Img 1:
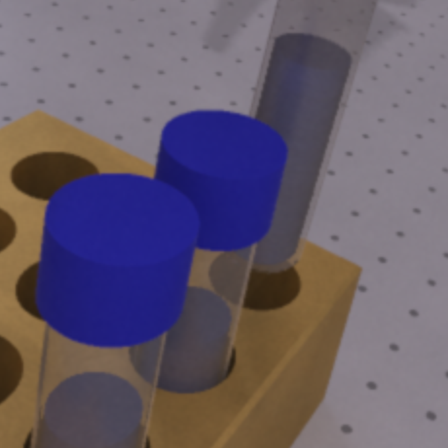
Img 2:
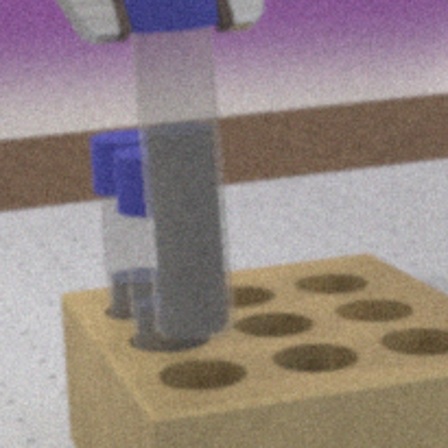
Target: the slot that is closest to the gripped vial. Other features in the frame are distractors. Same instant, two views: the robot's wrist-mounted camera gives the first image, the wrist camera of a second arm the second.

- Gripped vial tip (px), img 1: (259, 247)
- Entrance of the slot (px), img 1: (255, 277)
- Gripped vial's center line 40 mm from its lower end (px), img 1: (318, 32)
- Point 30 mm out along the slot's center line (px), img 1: (290, 128)
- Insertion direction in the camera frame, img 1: [-0.23, 0.89, 0.40]
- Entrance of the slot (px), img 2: (202, 374)
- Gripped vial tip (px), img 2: (196, 330)
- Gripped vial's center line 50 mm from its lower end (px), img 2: (172, 56)
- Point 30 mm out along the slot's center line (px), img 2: (190, 208)
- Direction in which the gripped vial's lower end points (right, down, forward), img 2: [0.09, 1.00, 0.04]
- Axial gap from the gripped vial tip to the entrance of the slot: 7.5 mm
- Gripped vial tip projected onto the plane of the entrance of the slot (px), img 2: (198, 371)
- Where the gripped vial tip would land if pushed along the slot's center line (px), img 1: (251, 282)
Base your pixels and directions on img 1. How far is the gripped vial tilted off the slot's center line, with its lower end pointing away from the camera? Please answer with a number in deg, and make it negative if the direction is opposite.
-1
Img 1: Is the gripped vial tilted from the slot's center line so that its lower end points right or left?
Left
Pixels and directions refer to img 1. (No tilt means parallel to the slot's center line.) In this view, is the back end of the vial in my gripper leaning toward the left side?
No
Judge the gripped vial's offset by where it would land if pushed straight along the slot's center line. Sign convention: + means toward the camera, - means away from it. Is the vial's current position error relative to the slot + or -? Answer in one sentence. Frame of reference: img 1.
The error is +.
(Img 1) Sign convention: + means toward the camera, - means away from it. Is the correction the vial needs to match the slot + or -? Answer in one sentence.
The correction is -.
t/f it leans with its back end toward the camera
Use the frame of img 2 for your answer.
true
